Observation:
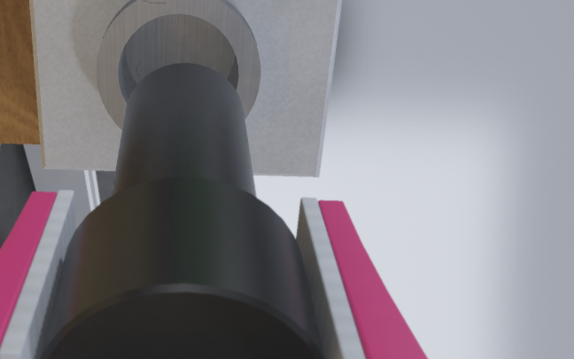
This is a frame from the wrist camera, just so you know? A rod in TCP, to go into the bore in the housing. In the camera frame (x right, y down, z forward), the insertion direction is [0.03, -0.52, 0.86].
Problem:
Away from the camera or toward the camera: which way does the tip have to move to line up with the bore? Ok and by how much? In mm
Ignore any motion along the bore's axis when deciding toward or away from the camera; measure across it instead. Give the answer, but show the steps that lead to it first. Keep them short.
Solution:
Tip at x=184, y=117, bore at x=178, y=75
Gap along the axis ≈ 21.1 mm
Pushed straight in, it lands at x=186, y=79
Its miss has a component of 3.2 px away from the camera
Scale that way ≈ 5.12 px/mm
Offset = 3.2 / 5.12 = 0.6 mm
Answer: Toward, 0.6 mm

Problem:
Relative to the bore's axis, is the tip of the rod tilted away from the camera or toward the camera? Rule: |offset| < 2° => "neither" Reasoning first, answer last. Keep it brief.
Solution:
If it were straight, the rod would be seen about 20° from end-on
It's seen about 24° from end-on
Its rear end leans 24 - 20 = 4° away from the camera, so its tip points toward the camera
Answer: Toward

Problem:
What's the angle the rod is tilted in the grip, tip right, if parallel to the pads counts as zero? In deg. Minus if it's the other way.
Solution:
-1

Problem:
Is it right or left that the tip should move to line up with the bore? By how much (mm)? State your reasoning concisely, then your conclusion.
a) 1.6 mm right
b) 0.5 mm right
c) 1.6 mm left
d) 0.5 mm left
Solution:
Tip at x=184, y=117, bore at x=178, y=75
Gap along the axis ≈ 21.1 mm
Pushed straight in, it lands at x=186, y=79
Its miss has a component of 8.3 px right
Scale that way ≈ 5.19 px/mm
Offset = 8.3 / 5.19 = 1.6 mm
Answer: c

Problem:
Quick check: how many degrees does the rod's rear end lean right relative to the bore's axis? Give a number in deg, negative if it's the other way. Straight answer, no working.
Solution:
1

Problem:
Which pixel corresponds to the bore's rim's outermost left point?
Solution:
x=118, y=71

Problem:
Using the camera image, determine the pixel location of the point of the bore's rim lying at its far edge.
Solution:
x=174, y=132

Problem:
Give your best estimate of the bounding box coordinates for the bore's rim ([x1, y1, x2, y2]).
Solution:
[118, 14, 238, 132]

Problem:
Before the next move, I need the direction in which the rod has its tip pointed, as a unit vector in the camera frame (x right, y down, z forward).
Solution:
[0.01, -0.57, 0.82]

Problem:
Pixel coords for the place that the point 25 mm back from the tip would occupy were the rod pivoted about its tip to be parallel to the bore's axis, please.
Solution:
x=181, y=178

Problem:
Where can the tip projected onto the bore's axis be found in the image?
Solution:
x=175, y=113
